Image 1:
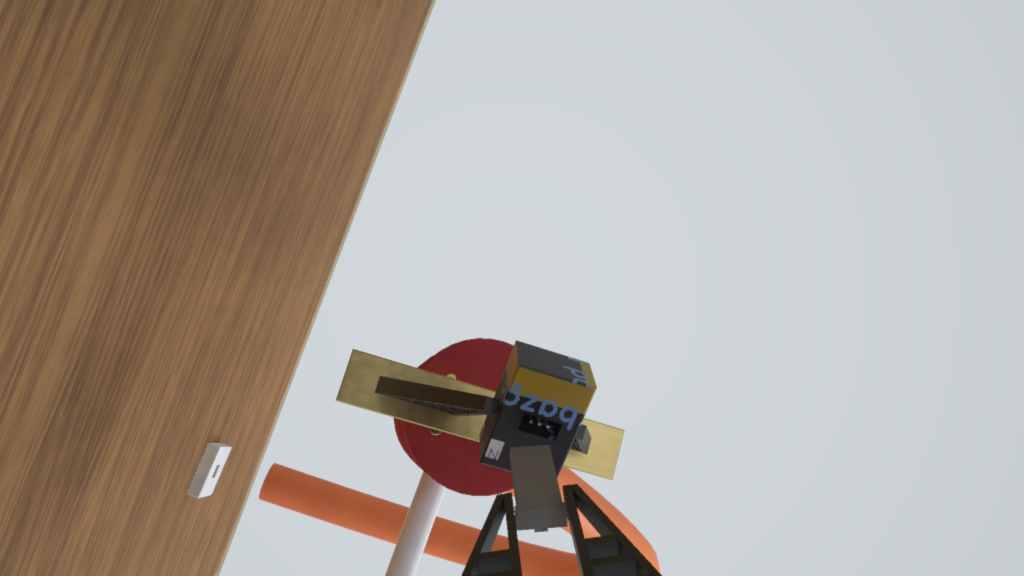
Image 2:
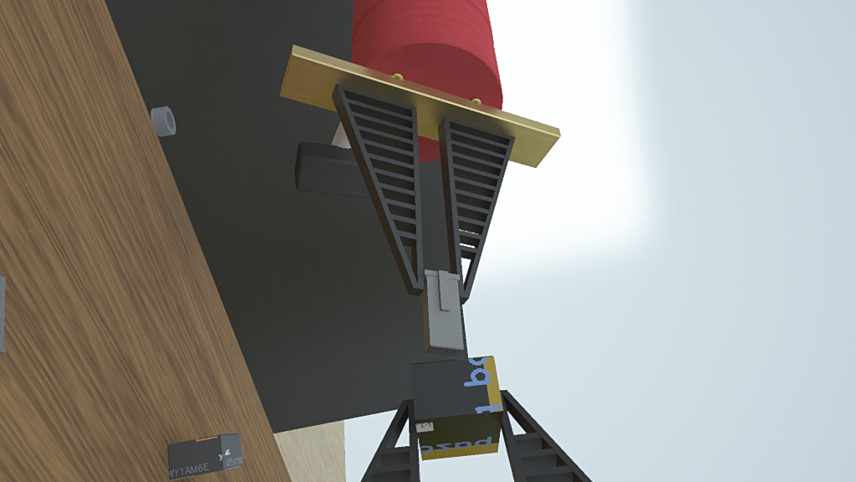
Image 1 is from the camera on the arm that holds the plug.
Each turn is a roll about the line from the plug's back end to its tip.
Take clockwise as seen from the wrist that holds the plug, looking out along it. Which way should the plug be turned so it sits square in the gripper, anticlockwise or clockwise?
Anticlockwise
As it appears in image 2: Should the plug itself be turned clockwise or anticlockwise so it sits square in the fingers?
Clockwise
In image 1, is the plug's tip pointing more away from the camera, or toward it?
Away
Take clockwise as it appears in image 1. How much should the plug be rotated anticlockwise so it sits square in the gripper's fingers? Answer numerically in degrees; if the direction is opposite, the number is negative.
4
